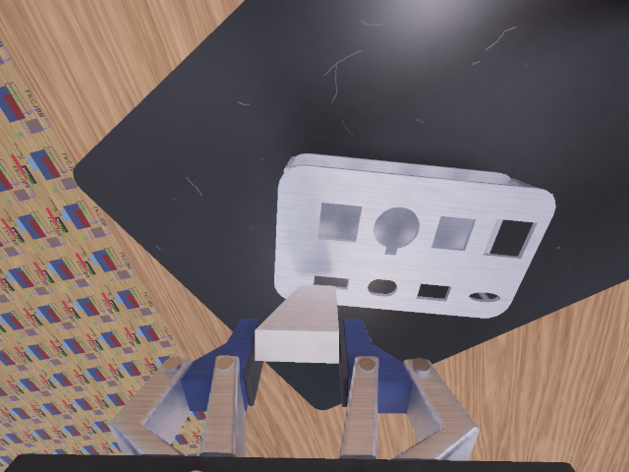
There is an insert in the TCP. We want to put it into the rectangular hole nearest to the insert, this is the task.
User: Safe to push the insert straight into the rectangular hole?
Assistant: No. Tilt the insert's rear end 28.5° further from the camera, pivoting on its leading end. Roll it 6.3° clockwise, as seen from its rear end. Shift the insert 9.9 mm to the right and 2.1 mm further from the camera. Then slide it straight in.
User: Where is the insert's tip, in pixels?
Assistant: [317, 292]
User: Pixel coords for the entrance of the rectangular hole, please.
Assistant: [330, 283]
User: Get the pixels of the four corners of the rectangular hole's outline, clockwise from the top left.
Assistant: [314, 276], [348, 279], [346, 289], [313, 286]
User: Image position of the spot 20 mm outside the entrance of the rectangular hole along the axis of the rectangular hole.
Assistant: [331, 299]
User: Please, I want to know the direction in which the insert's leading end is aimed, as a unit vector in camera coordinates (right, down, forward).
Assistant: [0.07, 0.06, 1.00]
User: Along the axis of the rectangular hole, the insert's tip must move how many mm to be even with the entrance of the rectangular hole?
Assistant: 14.1 mm
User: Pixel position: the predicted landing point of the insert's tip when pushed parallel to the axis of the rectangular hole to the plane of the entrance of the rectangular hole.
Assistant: [318, 281]
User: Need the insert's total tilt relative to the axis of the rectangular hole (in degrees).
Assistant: 28.5°
